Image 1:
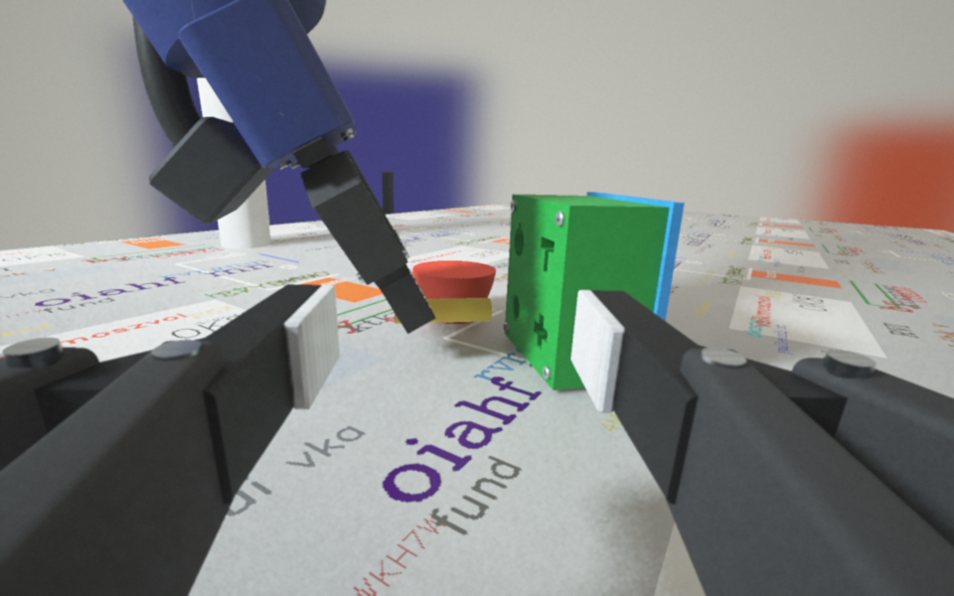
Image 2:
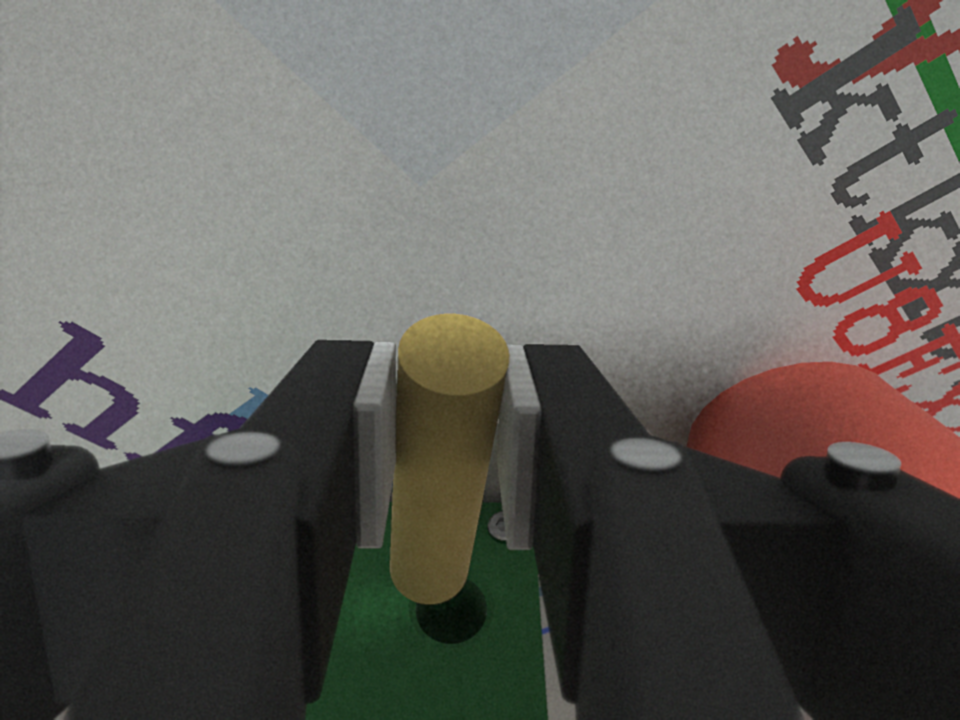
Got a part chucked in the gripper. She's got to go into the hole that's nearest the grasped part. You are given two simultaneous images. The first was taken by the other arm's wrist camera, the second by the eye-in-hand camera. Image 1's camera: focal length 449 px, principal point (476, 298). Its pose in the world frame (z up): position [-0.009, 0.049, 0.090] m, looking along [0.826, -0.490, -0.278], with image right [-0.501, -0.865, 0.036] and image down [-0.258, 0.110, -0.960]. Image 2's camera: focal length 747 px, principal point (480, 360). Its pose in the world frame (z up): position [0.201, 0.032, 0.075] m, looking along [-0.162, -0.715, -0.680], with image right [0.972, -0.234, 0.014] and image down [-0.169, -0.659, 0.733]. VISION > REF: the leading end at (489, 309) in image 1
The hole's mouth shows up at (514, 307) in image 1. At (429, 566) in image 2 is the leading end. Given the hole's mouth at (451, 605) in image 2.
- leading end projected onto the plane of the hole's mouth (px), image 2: (429, 609)
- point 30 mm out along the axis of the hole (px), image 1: (457, 309)
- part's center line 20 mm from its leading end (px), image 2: (437, 492)
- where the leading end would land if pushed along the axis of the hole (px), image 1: (517, 308)
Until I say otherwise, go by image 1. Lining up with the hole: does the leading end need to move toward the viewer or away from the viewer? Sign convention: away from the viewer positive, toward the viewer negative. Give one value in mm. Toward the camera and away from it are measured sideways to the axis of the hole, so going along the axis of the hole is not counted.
3.6
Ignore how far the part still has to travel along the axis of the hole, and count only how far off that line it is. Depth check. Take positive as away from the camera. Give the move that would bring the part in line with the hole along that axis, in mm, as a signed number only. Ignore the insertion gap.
+3.6
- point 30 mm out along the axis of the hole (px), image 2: (455, 507)
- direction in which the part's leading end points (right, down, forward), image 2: [-0.11, 0.68, 0.73]
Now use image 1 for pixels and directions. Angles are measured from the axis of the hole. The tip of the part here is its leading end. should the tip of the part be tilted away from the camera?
yes
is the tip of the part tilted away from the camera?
no
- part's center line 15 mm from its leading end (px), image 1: (459, 310)
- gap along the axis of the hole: 14.5 mm
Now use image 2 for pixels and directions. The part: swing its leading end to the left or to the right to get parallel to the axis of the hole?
right
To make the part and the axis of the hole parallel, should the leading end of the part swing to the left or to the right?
right
